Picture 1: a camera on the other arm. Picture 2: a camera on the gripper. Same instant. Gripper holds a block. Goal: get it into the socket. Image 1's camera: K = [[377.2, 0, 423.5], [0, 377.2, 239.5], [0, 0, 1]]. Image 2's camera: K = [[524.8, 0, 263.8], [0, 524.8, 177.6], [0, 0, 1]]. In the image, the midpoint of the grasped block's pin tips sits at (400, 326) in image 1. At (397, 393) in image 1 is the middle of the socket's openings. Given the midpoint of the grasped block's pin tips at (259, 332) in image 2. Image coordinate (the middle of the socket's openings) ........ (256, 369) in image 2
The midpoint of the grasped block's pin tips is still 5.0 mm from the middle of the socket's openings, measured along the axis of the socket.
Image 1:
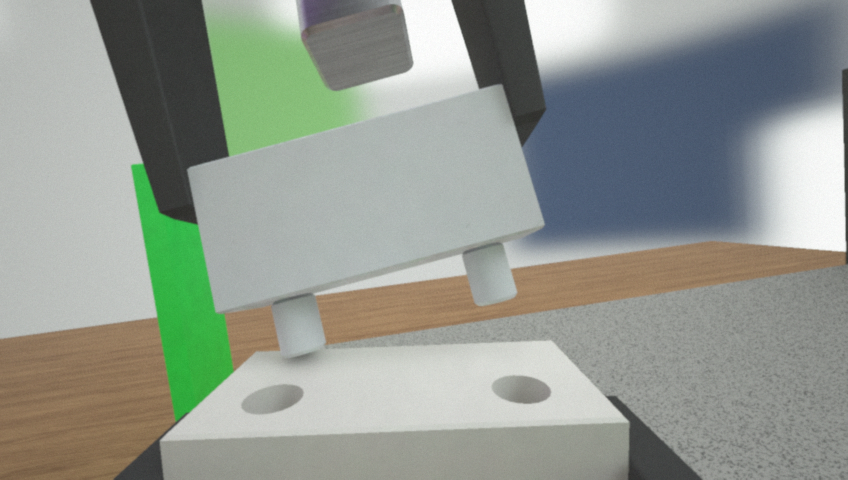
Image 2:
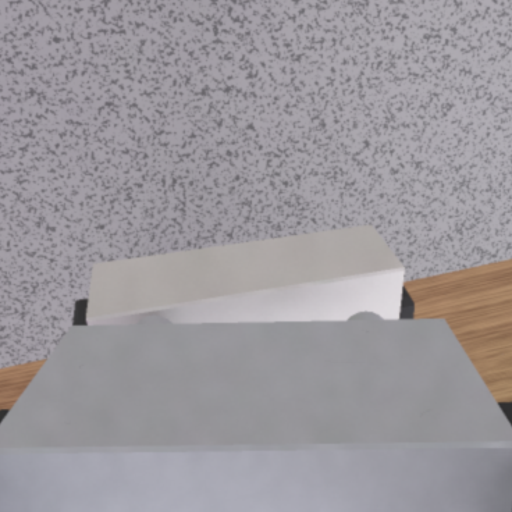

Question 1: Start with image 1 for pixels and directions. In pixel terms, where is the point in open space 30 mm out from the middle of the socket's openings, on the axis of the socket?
(388, 177)
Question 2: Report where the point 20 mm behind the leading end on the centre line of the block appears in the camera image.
(373, 217)
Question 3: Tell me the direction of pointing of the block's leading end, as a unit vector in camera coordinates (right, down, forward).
[0.26, 0.96, -0.11]
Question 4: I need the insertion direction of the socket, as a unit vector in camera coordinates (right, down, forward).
[0.03, 0.99, 0.10]
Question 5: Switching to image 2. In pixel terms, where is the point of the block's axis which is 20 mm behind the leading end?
(255, 413)
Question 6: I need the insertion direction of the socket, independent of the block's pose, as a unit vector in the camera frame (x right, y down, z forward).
[-0.21, -0.42, 0.88]
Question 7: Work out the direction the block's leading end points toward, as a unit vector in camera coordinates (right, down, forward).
[0.02, -0.24, 0.97]
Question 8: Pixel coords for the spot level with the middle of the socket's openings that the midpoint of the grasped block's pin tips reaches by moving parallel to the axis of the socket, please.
(254, 312)
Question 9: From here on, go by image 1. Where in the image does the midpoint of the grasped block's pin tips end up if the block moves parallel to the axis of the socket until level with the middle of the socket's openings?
(401, 354)
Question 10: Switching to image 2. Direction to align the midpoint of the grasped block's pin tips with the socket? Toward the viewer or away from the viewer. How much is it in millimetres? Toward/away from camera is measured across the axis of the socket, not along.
13.4 mm away
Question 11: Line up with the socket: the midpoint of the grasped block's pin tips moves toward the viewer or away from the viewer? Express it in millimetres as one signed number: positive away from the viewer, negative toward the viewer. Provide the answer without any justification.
13.4
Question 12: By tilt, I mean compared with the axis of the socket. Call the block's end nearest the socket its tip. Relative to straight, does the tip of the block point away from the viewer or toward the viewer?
away
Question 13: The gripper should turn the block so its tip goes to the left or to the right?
So the tip goes to the left.
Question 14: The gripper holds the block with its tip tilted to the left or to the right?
The tip is tilted to the right.
